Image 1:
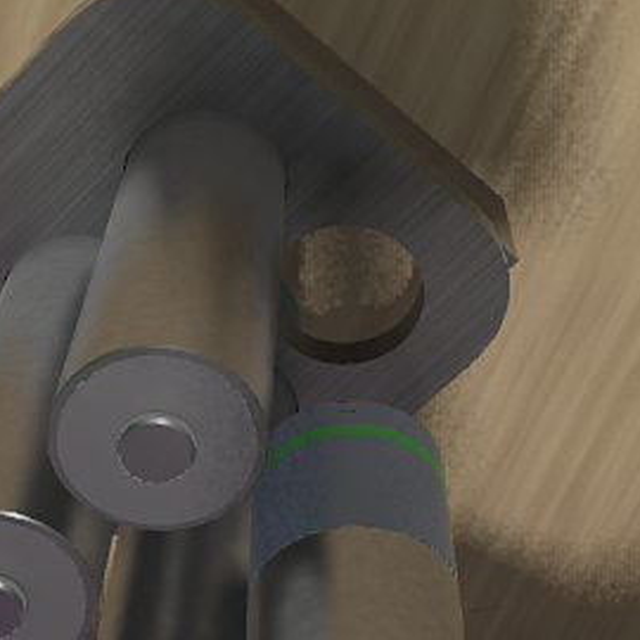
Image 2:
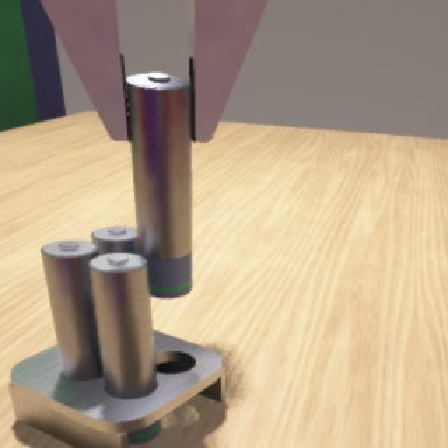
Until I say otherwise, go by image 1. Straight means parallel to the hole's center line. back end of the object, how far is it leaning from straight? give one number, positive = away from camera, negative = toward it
+6.8°

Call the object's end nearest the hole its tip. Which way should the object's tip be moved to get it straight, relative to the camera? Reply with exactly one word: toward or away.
away
